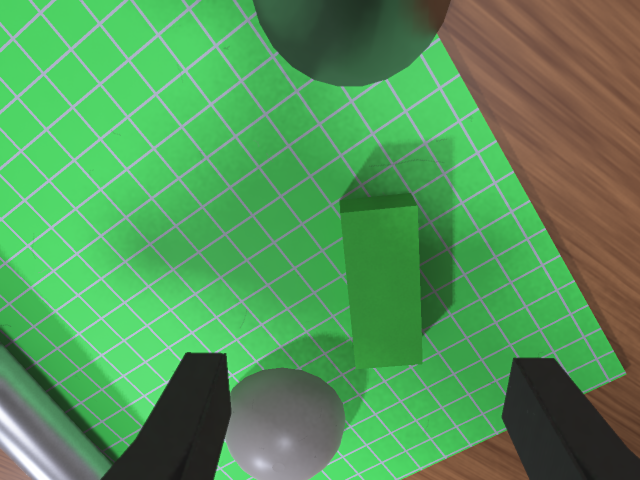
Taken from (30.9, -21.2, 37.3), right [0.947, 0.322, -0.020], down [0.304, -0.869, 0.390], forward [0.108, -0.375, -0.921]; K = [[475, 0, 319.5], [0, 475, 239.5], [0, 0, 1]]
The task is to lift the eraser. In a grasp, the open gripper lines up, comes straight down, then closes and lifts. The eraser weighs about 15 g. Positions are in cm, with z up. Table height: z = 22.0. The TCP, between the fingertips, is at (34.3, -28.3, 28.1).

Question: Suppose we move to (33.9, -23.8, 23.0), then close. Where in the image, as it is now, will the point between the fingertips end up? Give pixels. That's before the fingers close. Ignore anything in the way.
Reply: (394, 158)

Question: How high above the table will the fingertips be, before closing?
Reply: 1.0 cm

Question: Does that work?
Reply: No
